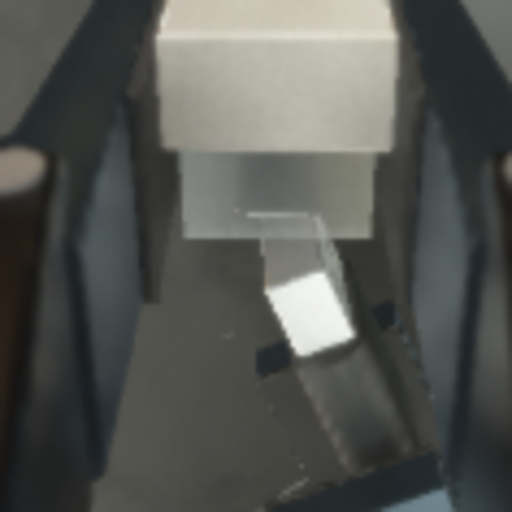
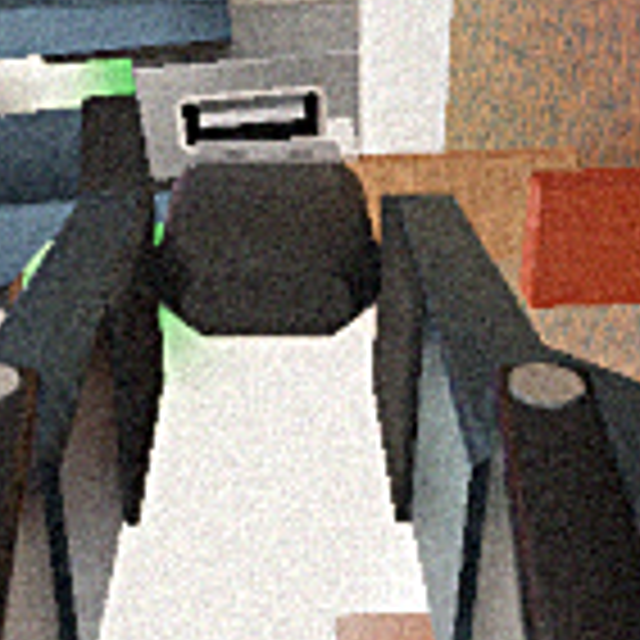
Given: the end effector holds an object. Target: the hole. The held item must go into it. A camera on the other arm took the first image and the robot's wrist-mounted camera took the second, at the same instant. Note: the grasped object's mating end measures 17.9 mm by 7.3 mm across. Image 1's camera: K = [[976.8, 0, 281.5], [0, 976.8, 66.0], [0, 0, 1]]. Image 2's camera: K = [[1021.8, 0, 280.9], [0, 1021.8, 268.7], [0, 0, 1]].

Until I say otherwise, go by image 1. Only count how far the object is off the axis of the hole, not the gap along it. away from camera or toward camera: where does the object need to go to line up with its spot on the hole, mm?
toward camera, 2 mm

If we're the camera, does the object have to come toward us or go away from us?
toward us

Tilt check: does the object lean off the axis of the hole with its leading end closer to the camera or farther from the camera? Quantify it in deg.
3° farther

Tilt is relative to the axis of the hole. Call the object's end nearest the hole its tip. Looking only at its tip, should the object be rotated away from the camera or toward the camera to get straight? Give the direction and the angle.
Toward the camera, 3°

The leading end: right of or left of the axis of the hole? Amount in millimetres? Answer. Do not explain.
1 mm right

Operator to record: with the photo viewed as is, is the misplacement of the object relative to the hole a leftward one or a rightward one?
Rightward

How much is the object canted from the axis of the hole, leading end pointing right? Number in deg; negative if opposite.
-22

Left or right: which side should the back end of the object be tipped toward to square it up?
Left
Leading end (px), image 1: x=289, y=240
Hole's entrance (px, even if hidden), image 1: x=278, y=167
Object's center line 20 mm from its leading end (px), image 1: x=347, y=361
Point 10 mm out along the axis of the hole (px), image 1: x=278, y=238
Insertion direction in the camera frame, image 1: [0.00, -0.91, -0.42]
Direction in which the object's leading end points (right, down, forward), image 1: [-0.38, -0.86, -0.35]
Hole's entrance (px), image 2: x=251, y=120
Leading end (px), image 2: x=268, y=168
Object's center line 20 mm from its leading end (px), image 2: x=268, y=230
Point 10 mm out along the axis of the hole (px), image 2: x=256, y=169
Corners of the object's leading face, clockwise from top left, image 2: x=197, y=140, x=339, y=140, x=337, y=194, x=199, y=195
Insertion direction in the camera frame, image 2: [-0.07, -0.74, 0.67]
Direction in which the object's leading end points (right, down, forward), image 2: [-0.01, -0.43, 0.90]
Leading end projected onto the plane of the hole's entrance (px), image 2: x=263, y=111
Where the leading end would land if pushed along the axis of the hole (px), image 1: x=290, y=160
